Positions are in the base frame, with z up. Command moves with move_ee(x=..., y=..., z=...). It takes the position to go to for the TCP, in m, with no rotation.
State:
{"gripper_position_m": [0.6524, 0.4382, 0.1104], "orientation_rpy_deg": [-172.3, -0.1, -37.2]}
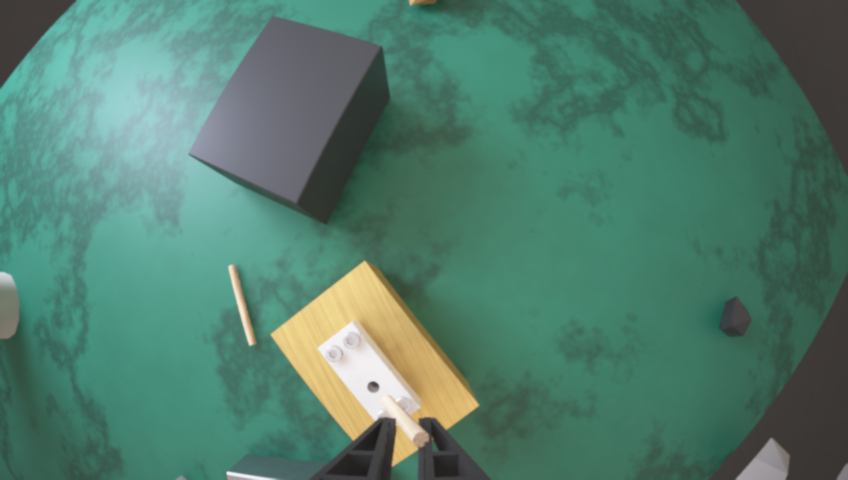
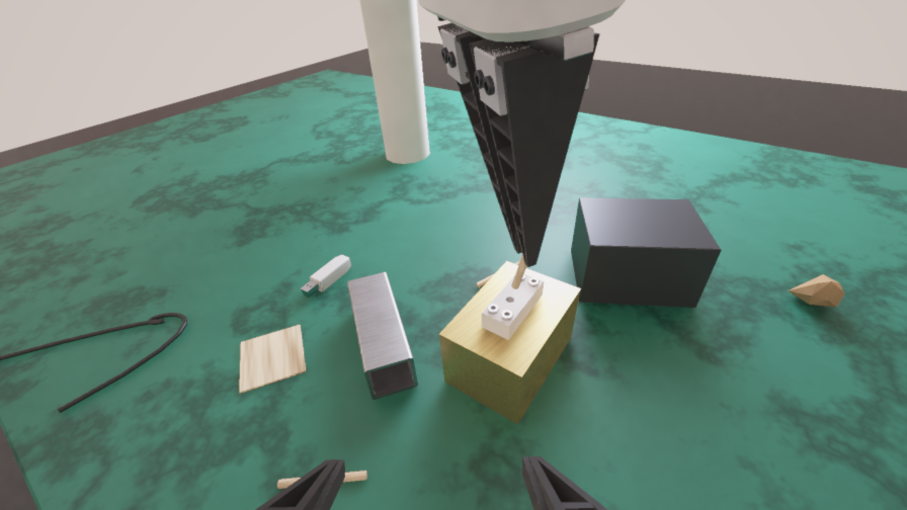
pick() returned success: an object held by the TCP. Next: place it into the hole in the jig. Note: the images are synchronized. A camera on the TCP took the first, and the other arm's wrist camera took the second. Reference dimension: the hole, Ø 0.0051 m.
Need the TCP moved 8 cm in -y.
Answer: move_ee(x=0.6524, y=0.3582, z=0.1104)
